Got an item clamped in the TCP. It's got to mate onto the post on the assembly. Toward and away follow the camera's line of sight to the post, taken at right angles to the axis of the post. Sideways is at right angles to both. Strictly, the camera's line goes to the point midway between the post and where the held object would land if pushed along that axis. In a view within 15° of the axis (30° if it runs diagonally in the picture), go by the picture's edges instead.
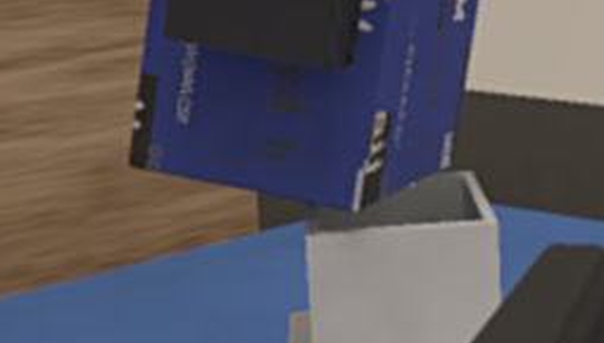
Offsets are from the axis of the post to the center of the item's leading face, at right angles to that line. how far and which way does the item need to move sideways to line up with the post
10 mm right

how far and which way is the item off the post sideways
10 mm left

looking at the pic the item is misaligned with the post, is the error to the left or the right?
to the left

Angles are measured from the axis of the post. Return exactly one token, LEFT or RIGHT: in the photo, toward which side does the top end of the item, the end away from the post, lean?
RIGHT
